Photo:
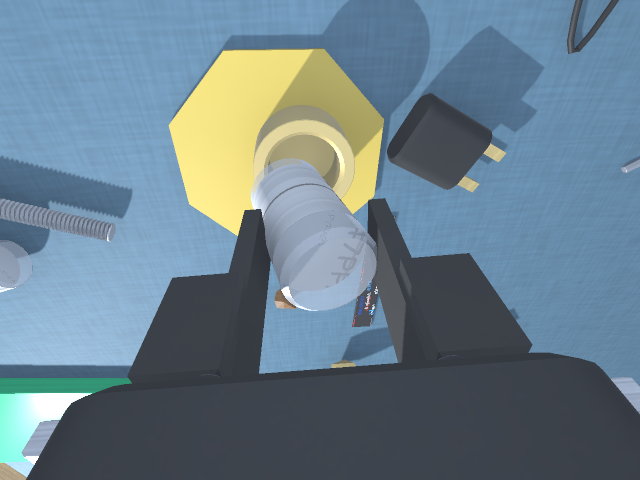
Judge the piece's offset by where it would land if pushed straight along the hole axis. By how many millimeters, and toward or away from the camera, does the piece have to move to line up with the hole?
7 mm away from the camera.
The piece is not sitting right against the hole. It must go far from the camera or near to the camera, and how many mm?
Far from the camera, by 7 mm.
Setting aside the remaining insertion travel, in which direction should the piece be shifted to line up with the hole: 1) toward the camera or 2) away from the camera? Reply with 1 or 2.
2
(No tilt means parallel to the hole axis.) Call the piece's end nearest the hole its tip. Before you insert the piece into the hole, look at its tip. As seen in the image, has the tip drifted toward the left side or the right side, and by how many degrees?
The left side, 13 degrees
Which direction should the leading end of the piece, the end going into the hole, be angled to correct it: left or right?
right
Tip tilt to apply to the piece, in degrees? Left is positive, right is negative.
-13°
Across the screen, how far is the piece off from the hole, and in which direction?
9 mm to the left
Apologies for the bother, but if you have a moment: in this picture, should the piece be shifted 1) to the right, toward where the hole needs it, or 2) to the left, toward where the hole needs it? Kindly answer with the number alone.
1
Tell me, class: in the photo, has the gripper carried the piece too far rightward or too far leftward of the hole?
It has carried it too far leftward.
